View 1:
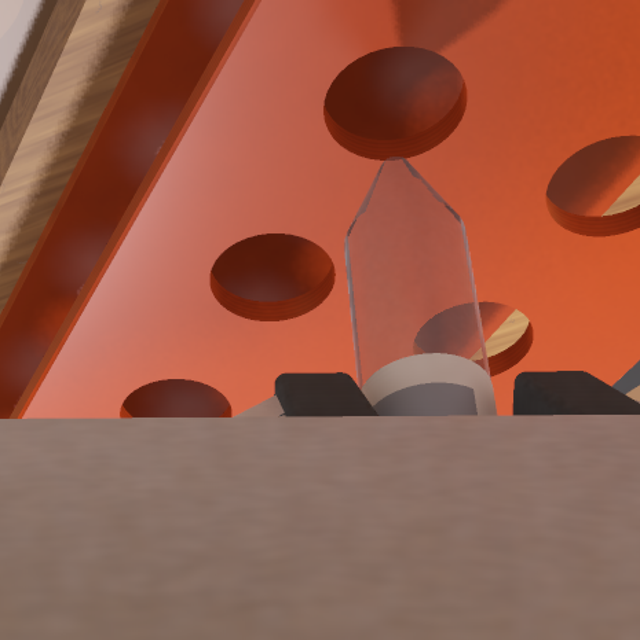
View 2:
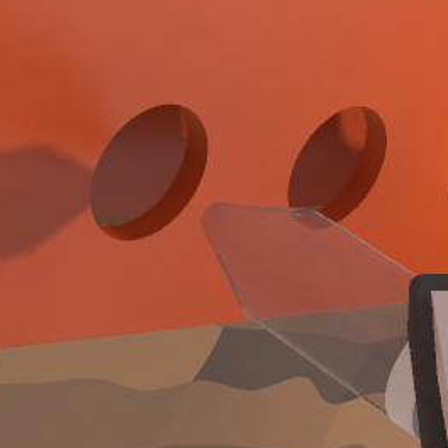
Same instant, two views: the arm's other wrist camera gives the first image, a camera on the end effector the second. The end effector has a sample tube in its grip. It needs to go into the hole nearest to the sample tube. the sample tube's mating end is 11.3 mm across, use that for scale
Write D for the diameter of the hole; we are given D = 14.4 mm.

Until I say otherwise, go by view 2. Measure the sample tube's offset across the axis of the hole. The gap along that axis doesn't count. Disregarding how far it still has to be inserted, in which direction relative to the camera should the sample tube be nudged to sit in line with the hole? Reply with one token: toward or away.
toward
